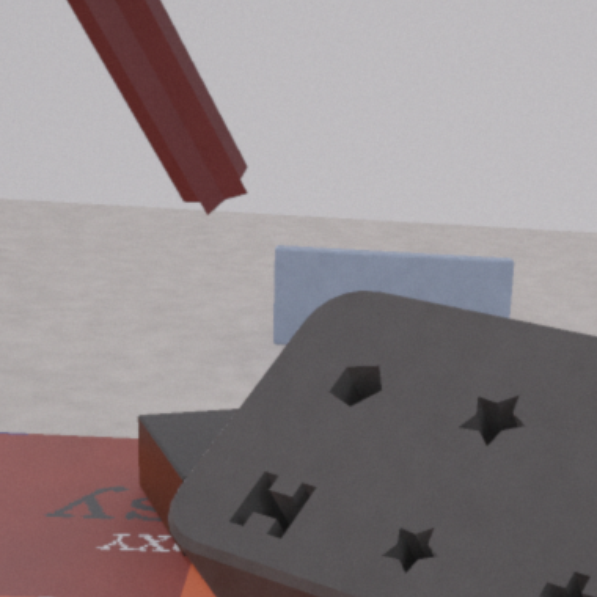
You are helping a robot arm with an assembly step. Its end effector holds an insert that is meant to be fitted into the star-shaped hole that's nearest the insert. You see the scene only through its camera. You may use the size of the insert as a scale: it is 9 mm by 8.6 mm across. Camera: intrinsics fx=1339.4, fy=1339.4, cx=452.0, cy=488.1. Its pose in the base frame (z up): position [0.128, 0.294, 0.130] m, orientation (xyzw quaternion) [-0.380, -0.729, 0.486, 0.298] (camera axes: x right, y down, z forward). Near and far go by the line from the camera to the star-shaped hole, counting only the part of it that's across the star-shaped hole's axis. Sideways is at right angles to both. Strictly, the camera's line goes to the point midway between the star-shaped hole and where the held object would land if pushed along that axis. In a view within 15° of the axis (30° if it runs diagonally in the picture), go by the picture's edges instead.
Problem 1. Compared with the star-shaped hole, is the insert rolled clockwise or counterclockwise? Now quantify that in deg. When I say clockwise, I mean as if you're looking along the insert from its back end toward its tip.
0°

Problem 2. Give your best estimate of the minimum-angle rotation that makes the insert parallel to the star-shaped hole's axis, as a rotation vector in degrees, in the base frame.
[-3, 0, 2]

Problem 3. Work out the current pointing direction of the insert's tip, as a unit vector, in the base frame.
[-0.58, 0.06, -0.82]

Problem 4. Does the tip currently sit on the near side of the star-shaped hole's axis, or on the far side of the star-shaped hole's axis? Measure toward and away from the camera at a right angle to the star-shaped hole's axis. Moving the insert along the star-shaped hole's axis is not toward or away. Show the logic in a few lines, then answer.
Tip at (219, 191), star-shaped hole at (411, 548)
Gap along the axis ≈ 72.8 mm
Pushed straight in, it lands at (391, 539)
Its miss has a component of 16.6 px to the far side
Scale that way ≈ 4.72 px/mm
Offset = 16.6 / 4.72 = 3.5 mm
Answer: far side

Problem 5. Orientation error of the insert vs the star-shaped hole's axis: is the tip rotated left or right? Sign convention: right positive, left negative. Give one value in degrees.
2

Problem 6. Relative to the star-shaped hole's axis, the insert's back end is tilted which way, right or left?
left

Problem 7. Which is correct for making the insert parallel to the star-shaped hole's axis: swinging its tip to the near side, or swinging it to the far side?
far side
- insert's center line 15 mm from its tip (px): (162, 87)
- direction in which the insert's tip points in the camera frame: [0.31, 0.62, 0.72]
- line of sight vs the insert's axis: 60°
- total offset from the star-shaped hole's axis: 4.2 mm
